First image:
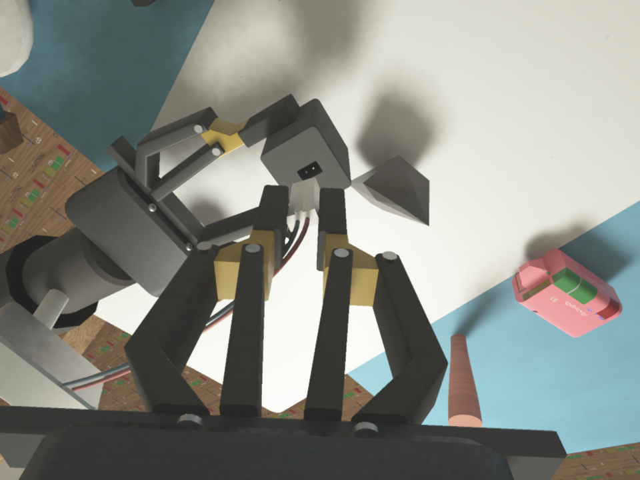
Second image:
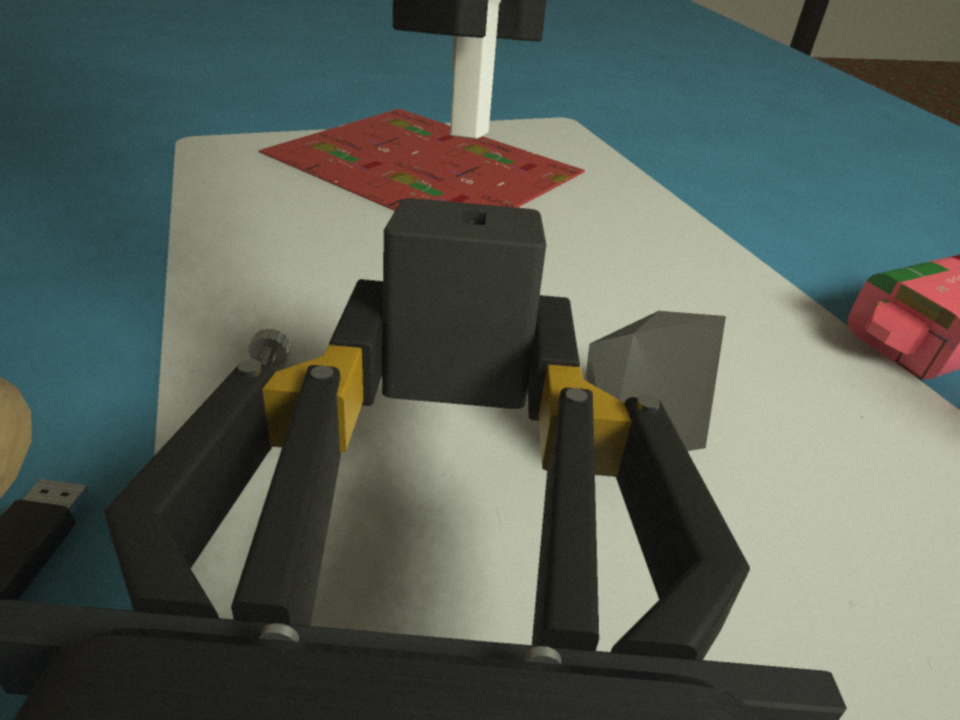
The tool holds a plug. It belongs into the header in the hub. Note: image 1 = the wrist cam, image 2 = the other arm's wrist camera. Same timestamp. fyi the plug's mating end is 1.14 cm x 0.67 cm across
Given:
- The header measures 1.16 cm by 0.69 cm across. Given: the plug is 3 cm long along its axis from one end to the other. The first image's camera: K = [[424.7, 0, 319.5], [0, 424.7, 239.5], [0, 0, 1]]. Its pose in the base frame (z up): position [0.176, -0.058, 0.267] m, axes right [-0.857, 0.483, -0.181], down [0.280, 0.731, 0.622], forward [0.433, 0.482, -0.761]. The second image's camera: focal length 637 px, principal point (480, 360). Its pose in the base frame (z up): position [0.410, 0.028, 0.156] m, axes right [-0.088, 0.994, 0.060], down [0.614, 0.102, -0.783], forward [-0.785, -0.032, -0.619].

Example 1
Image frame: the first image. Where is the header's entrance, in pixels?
(309, 171)
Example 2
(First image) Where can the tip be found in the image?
(305, 186)
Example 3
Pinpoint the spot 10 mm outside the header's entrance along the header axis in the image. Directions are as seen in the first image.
(309, 180)
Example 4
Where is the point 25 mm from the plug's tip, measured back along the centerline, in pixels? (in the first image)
(303, 214)
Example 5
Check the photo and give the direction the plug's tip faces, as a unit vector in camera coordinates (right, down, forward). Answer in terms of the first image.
[0.02, -0.56, 0.83]
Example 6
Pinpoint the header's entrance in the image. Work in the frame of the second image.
(472, 217)
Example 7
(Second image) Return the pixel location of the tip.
(469, 134)
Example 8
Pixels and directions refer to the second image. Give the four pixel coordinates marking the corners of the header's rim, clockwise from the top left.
(459, 210), (486, 213), (485, 225), (456, 222)
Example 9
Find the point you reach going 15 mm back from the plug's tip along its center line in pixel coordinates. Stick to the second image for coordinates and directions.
(474, 65)
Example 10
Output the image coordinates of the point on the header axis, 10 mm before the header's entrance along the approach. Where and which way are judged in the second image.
(475, 177)
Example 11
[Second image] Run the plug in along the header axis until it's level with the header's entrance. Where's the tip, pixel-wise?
(463, 216)
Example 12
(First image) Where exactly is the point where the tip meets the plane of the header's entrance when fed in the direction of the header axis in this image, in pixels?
(307, 168)
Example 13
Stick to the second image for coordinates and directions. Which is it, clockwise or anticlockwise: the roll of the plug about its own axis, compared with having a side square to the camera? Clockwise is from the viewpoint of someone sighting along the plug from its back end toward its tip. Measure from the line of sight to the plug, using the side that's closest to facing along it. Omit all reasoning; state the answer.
Clockwise
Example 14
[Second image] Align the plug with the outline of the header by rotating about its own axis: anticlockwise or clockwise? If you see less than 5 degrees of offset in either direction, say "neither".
Anticlockwise
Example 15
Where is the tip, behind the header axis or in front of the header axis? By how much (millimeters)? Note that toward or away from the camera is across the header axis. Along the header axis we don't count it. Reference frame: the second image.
Behind, 0.2 mm
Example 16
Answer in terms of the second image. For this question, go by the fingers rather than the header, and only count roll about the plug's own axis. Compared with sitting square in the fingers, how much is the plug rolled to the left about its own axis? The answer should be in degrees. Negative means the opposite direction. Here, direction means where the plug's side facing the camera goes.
-22
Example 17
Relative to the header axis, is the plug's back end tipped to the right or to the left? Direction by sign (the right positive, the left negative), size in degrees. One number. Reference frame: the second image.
0
